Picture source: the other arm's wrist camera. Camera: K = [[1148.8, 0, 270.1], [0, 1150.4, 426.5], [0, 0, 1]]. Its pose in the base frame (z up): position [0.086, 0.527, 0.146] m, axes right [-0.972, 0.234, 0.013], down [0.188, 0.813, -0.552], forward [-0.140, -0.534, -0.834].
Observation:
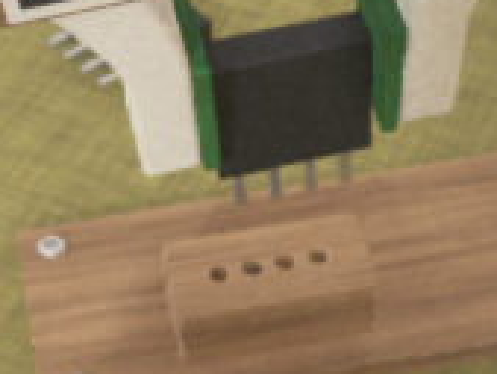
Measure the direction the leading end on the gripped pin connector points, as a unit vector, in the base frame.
[-0.07, 0.02, -1.00]
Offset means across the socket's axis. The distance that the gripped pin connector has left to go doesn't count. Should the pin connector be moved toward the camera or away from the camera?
toward the camera
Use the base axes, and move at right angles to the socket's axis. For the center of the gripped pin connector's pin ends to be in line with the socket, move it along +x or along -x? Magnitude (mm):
3.9 mm +x
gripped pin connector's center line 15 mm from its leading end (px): (287, 106)
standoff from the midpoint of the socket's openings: 12.3 mm
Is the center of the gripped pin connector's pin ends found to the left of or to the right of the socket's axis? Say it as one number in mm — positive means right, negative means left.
+3.2
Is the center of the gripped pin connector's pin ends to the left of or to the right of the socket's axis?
right
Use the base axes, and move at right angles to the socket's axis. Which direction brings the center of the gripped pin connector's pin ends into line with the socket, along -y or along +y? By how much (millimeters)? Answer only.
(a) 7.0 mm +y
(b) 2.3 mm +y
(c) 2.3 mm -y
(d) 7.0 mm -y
b
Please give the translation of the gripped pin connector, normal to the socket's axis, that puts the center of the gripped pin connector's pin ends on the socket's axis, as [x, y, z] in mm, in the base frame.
[3.9, 2.3, 0.0]
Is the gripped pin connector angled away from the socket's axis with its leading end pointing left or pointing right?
right
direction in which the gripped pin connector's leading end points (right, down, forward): [0.06, 0.55, 0.83]
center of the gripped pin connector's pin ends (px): (293, 189)
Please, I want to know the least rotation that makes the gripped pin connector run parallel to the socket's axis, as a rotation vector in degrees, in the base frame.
[-1, -4, 0]
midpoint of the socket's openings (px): (268, 264)
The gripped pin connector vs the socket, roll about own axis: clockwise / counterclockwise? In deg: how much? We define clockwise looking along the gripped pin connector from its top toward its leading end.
0°
